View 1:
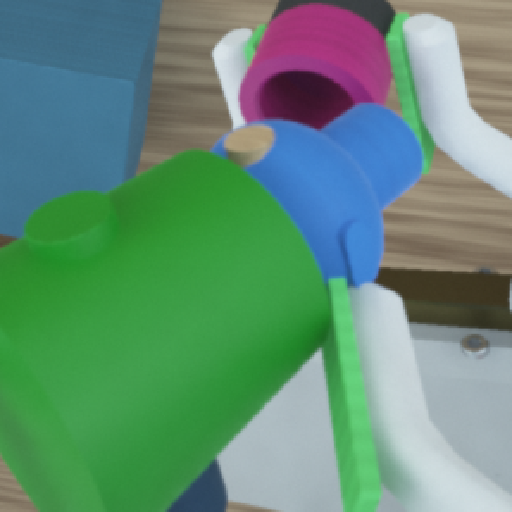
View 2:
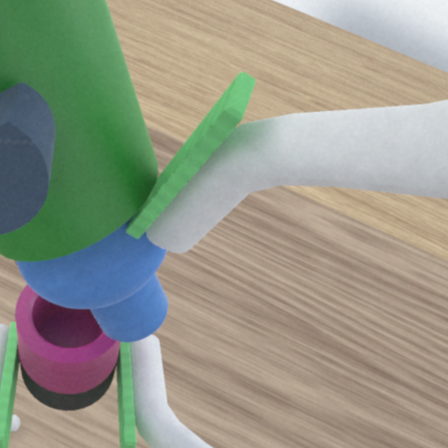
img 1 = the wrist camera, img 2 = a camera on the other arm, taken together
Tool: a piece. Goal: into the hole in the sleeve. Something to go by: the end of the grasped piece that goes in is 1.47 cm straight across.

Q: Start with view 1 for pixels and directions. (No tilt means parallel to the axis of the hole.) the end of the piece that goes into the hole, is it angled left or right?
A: right
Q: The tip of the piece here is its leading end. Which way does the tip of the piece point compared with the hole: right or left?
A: Right
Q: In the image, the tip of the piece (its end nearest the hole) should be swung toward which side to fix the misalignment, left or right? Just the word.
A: left
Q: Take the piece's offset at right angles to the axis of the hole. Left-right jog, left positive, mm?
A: 13 mm
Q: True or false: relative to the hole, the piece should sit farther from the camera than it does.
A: True
